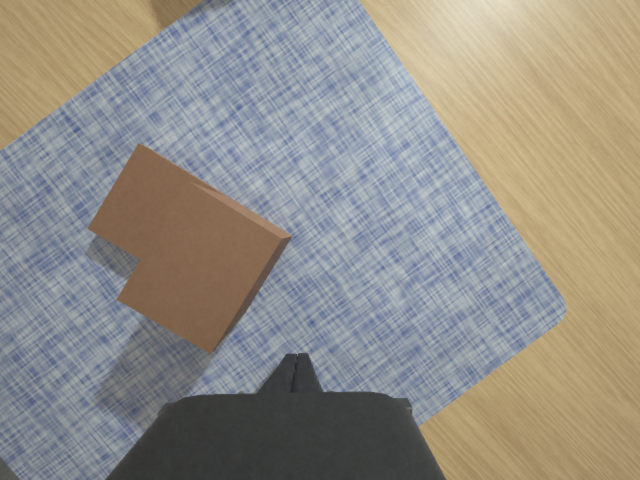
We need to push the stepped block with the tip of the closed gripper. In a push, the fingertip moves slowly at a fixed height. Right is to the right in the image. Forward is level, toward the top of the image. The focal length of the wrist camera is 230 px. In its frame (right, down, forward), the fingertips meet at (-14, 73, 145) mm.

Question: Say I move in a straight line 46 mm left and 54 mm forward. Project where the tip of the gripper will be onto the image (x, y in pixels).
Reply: (222, 269)

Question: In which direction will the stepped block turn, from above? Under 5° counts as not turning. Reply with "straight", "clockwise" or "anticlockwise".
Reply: clockwise
